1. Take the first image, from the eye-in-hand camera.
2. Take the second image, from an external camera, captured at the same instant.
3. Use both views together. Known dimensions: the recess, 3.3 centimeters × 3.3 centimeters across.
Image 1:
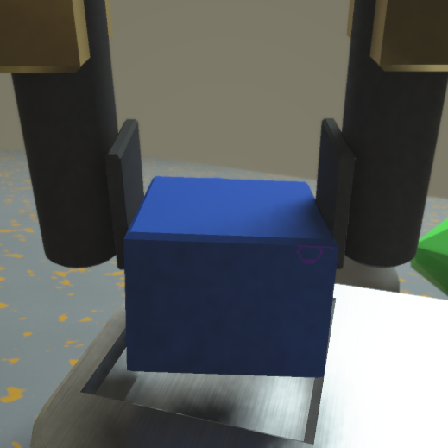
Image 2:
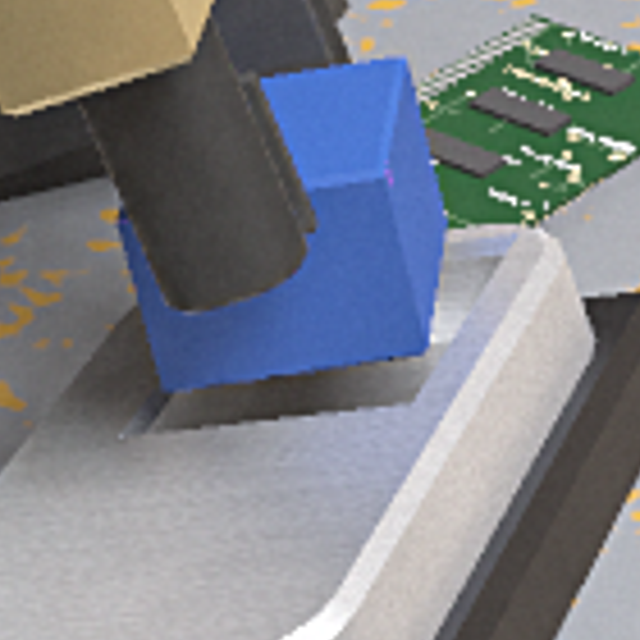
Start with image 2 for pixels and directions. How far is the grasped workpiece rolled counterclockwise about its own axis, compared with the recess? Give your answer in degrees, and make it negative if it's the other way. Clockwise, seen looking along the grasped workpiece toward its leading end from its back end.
+15.1
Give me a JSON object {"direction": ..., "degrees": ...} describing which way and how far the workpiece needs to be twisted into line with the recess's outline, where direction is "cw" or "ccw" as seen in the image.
{"direction": "cw", "degrees": 15.1}
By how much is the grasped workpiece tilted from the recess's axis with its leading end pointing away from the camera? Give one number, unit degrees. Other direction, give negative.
+3.6
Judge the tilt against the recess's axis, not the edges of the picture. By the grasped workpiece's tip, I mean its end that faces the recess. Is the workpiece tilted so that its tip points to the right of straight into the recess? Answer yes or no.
no
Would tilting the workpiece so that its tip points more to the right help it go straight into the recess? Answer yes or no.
yes
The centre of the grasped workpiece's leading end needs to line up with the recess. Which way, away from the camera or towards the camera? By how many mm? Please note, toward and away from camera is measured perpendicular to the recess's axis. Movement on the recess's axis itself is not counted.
away, 0.3 mm
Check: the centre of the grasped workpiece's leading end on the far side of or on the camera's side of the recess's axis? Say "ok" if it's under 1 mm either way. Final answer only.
ok
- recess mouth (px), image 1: (223, 339)
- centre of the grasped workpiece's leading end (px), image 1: (225, 325)
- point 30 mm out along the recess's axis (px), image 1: (224, 182)
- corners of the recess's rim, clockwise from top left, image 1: (169, 275), (327, 301), (304, 433), (93, 387)
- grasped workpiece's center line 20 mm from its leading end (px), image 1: (230, 216)
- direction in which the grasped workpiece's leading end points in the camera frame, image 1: [-0.04, 0.95, 0.32]
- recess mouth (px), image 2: (321, 334)
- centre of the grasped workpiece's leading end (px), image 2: (310, 310)
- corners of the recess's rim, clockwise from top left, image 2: (246, 277), (502, 241), (404, 397), (134, 429)
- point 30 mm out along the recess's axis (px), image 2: (229, 95)
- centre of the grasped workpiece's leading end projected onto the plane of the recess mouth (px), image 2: (320, 335)
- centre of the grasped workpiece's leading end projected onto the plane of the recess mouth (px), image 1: (225, 339)
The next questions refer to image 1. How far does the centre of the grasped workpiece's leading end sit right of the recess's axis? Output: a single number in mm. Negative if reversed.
+0.3
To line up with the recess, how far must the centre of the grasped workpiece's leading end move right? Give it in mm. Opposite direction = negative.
-0.3
